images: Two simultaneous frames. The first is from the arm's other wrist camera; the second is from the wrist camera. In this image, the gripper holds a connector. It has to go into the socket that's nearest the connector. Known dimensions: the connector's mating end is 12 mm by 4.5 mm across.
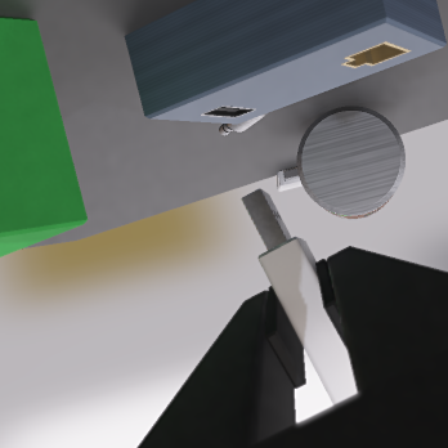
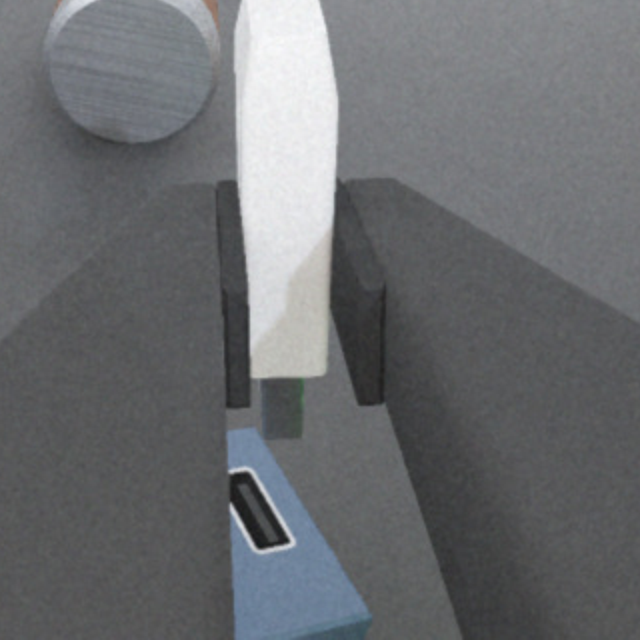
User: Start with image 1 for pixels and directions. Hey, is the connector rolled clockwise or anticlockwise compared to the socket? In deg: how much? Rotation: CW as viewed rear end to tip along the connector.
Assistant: clockwise, 23°

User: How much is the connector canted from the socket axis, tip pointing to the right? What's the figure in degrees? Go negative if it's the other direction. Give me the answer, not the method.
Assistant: -13

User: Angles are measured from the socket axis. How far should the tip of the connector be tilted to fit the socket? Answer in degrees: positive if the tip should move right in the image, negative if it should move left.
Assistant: +13°

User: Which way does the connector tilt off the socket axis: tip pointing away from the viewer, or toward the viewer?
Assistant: away

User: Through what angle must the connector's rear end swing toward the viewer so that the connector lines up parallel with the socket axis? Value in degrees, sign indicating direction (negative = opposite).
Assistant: -4

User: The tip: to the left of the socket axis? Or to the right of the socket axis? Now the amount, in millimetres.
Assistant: right, 1.0 mm

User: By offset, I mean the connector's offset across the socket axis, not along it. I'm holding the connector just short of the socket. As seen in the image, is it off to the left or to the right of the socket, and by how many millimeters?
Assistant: To the right, 1.0 mm
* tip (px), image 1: x=255, y=195
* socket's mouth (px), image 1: x=229, y=112
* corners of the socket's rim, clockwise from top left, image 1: x=201, y=114, x=221, y=106, x=254, y=109, x=235, y=117
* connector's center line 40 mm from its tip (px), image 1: x=344, y=368
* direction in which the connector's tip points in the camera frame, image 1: [-0.46, -0.89, 0.05]
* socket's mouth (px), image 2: x=253, y=508
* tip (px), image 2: x=279, y=403
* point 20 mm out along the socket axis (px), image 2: x=291, y=390
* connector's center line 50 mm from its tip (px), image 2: x=283, y=13
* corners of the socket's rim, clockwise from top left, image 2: x=215, y=475, x=249, y=470, x=292, y=543, x=257, y=551
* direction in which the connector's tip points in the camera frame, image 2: [0.04, 0.85, 0.53]
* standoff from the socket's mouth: 18.2 mm
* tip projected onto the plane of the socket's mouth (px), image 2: x=244, y=510
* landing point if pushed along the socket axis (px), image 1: x=233, y=110

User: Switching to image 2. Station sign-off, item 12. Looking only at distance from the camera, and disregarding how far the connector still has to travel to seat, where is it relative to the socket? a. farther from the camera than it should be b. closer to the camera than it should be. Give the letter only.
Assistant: b

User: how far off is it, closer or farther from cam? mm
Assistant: closer, 0.8 mm
